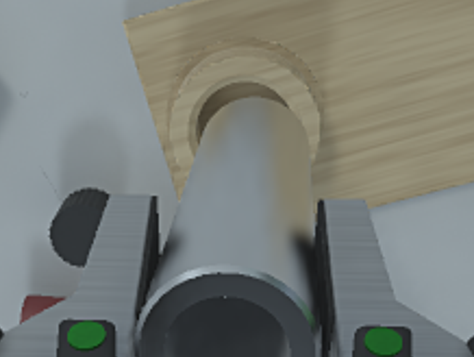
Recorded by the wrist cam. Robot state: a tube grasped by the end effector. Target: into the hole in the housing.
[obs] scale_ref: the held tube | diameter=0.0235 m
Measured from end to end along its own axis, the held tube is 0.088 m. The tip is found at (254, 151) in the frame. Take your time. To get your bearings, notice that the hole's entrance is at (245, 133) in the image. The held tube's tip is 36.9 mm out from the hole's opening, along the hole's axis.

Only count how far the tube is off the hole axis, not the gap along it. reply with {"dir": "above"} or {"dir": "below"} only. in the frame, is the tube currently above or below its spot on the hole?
{"dir": "above"}
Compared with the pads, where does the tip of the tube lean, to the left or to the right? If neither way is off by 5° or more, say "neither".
neither
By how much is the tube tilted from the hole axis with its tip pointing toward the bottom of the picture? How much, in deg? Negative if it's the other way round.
-1
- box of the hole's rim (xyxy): [195, 83, 294, 180]
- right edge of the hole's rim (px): (295, 133)
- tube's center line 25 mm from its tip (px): (249, 189)
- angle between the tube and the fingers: 18°
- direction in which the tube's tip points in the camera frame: [0.07, -0.41, 0.91]
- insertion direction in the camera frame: [0.01, -0.38, 0.92]
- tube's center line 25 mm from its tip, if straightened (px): (256, 186)
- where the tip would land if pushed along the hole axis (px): (253, 113)
